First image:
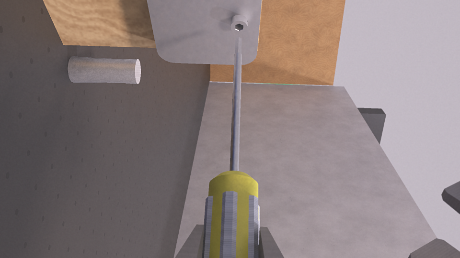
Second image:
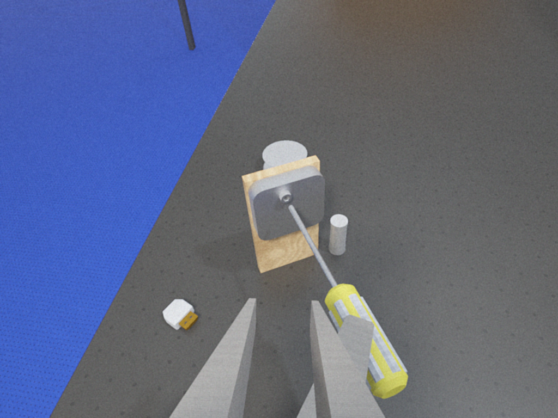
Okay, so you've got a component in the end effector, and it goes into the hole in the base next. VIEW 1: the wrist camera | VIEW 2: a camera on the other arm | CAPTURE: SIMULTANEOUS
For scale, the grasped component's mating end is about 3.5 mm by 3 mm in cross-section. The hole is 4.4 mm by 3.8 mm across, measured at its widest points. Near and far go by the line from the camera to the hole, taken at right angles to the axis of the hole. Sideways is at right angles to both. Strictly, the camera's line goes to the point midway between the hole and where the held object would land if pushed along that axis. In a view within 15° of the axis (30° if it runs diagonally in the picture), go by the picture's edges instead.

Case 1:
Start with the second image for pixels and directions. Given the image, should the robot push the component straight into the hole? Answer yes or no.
Yes. It's lined up and straight, so push it straight in.
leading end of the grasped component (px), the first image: (238, 39)
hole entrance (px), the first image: (239, 27)
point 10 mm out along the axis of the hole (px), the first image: (238, 42)
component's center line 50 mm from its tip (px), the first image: (235, 127)
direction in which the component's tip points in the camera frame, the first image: [0.04, -0.84, 0.55]
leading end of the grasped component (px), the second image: (290, 206)
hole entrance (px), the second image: (286, 198)
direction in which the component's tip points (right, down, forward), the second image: [-0.35, -0.67, 0.66]
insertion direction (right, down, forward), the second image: [-0.35, -0.67, 0.66]
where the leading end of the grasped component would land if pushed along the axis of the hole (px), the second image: (286, 198)
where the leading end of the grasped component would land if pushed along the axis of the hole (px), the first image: (239, 26)
